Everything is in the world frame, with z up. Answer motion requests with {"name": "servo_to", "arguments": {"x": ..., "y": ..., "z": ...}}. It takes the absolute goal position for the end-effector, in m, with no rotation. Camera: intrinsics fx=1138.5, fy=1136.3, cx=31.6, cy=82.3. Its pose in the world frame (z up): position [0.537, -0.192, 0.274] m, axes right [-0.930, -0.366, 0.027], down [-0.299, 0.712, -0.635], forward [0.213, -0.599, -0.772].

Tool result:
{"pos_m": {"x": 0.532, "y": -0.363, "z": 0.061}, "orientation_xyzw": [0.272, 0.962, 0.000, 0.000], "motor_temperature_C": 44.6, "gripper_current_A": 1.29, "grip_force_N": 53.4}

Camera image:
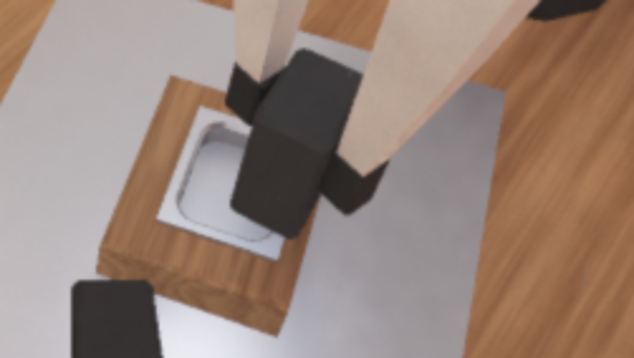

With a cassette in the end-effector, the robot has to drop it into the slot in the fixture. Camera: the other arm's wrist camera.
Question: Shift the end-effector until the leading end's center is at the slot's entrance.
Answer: {"name": "servo_to", "arguments": {"x": 0.543, "y": -0.367, "z": 0.054}}

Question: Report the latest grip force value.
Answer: 53.4 N

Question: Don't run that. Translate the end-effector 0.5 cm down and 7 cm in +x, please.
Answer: {"name": "servo_to", "arguments": {"x": 0.602, "y": -0.363, "z": 0.056}}
